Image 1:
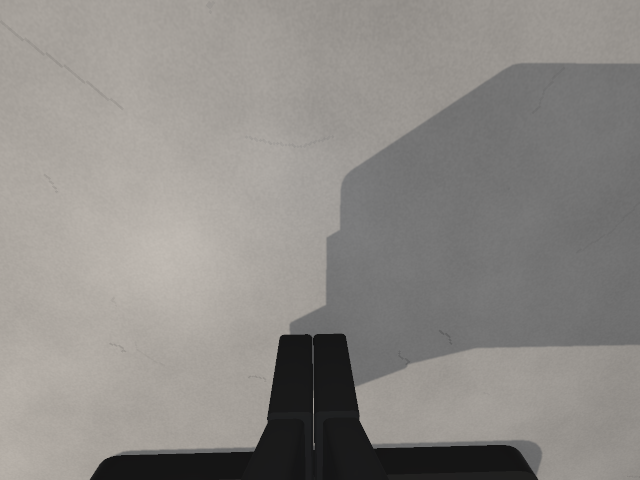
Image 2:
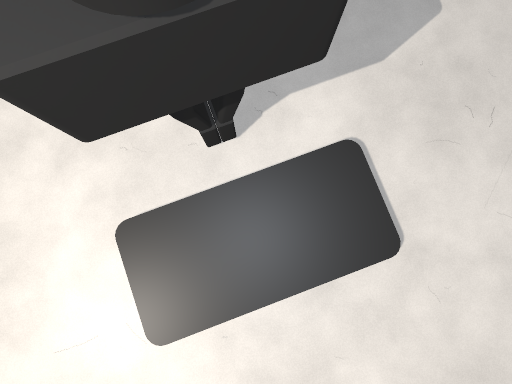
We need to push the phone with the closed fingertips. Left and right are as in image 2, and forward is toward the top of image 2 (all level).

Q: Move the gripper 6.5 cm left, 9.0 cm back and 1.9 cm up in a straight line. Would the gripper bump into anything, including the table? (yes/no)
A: no
